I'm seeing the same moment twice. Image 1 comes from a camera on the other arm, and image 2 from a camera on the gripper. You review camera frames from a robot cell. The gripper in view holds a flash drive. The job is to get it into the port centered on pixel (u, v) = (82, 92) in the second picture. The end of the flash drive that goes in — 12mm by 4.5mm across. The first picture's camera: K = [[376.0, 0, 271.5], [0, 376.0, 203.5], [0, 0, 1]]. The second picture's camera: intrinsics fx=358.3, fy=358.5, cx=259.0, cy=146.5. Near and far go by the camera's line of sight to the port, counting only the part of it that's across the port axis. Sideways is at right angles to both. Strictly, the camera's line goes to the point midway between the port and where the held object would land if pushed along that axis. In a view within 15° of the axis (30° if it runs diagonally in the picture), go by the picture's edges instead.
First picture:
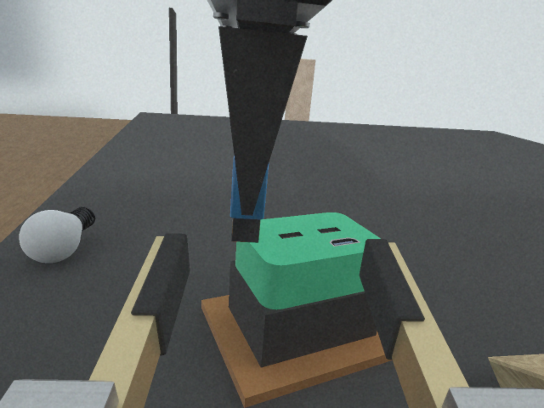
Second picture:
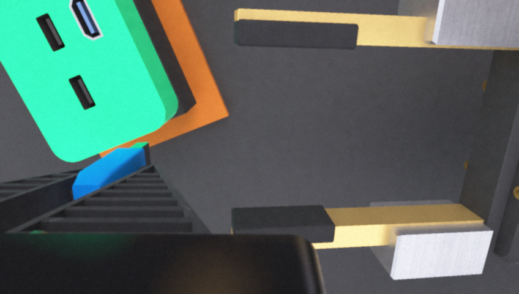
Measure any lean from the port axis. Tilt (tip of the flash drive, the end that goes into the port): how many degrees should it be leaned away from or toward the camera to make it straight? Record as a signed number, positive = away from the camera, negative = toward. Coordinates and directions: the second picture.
2°

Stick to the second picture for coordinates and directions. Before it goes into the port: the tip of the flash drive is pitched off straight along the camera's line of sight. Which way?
Toward the lens

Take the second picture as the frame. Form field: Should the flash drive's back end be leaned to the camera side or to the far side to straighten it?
The back end should be leaned 2° to the camera side.

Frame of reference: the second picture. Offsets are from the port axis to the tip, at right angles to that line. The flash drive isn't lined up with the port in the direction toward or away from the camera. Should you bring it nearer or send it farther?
Farther

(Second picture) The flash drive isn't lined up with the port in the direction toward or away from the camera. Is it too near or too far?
Too near

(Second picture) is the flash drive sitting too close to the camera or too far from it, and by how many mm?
too close to the camera, 10.2 mm

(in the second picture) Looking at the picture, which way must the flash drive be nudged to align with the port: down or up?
Up

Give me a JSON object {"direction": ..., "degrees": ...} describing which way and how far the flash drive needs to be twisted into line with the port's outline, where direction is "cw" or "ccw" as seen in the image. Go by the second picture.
{"direction": "ccw", "degrees": 21}

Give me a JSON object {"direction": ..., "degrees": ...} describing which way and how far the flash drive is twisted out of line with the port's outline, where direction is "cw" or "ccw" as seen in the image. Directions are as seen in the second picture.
{"direction": "cw", "degrees": 21}

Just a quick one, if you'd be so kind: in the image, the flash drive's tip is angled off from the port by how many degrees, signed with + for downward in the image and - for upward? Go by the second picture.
+2°
